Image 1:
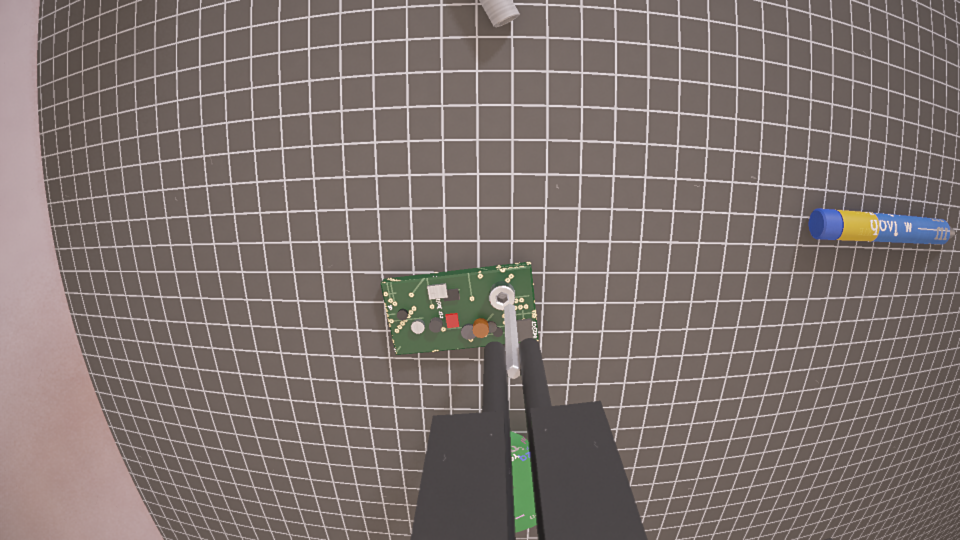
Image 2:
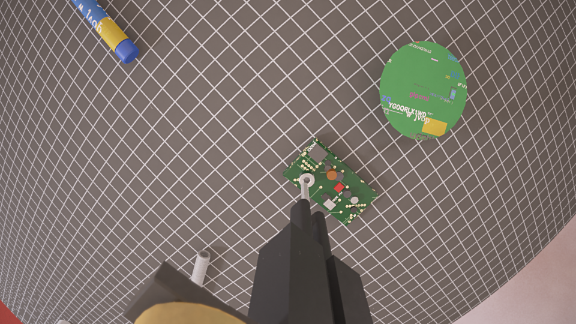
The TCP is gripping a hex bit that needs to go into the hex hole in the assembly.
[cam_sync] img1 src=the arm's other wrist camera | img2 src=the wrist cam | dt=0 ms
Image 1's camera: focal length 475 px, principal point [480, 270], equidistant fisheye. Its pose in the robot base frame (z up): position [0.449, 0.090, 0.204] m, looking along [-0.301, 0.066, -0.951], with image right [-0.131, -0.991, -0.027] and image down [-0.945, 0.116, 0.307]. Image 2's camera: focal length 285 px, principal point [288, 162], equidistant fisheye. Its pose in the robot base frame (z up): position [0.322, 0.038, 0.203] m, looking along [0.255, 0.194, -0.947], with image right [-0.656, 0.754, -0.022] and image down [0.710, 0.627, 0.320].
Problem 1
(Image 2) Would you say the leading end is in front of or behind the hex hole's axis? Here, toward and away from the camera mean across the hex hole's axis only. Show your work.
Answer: Image 2: leading end at [304, 185], hex hole at [306, 180]
Image 1: leading end at [509, 308], hex hole at [502, 298]
Let g be the gap along the axis, d the offset away from image 2's camera, and s the offset to the right in image 2
s ≈ -2.0 mm
In image 2 it looks 2.9 mm out along the axis: 0.38 g + 0.92 d + 0.01 s = 2.9
In image 1 it looks 4.2 mm out along the axis: 0.36 g - 0.58 d + 0.73 s = 4.2
Solving: g = 12.5 mm, d = -2.0 mm
So: in front

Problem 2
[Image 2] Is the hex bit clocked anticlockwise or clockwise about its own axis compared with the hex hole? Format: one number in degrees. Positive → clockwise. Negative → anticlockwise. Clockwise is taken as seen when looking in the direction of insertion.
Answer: +1
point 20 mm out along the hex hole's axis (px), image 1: [503, 317]
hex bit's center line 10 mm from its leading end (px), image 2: [304, 191]
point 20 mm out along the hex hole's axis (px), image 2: [308, 192]
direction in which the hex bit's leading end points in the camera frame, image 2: [0.02, -0.33, 0.94]
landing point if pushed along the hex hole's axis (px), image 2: [303, 178]
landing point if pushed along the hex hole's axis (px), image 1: [508, 297]
